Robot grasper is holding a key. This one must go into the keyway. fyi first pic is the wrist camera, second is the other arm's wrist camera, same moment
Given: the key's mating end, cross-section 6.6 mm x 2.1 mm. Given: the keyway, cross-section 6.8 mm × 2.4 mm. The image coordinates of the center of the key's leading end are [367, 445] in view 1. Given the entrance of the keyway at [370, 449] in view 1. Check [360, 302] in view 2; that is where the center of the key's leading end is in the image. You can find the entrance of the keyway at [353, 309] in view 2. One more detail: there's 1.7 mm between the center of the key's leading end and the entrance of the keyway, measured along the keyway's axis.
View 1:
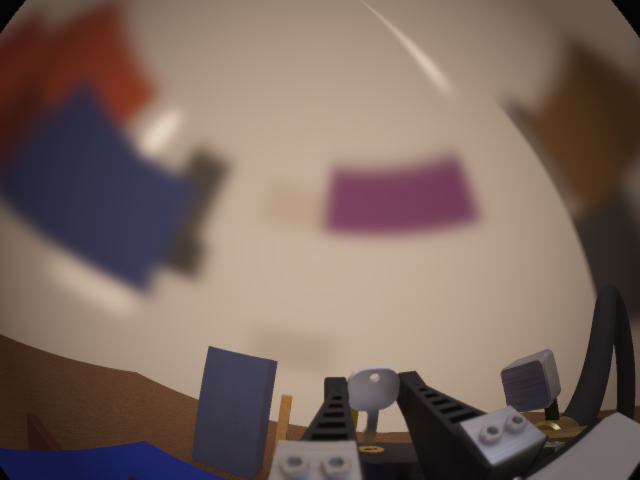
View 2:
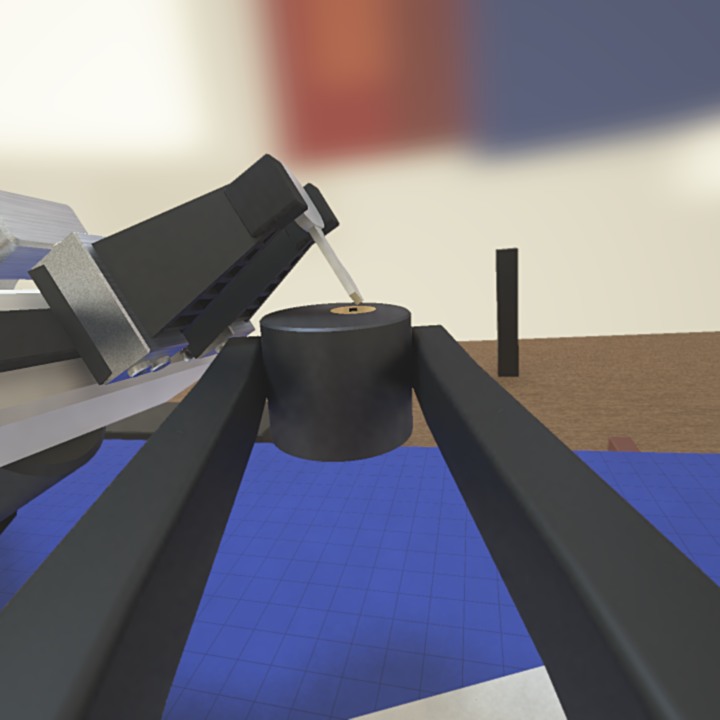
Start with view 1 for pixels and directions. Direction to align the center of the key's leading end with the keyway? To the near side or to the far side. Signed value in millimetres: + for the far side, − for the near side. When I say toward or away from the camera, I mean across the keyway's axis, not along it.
-1.3

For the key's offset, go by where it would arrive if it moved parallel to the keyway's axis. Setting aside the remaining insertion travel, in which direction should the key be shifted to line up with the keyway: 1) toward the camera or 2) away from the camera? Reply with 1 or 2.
1

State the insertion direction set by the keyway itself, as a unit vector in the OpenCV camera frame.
[-0.12, 0.84, -0.52]

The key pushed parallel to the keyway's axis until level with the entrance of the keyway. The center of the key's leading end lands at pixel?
[366, 448]

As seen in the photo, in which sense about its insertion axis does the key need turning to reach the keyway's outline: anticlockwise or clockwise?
anticlockwise

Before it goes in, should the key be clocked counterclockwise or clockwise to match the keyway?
counterclockwise

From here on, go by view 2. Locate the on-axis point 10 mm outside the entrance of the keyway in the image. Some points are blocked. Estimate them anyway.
[351, 273]

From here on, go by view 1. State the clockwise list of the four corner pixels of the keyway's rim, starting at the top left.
[363, 448], [376, 448], [378, 449], [365, 450]

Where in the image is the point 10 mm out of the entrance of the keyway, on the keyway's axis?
[373, 430]

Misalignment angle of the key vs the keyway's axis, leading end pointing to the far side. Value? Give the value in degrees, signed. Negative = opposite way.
32

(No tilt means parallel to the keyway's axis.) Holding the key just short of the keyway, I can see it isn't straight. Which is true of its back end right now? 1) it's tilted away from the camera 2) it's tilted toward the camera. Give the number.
2

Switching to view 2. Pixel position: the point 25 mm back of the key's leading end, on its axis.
[312, 226]

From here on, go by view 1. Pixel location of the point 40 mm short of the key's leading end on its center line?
[373, 379]

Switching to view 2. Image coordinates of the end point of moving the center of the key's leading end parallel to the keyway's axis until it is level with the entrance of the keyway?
[360, 308]
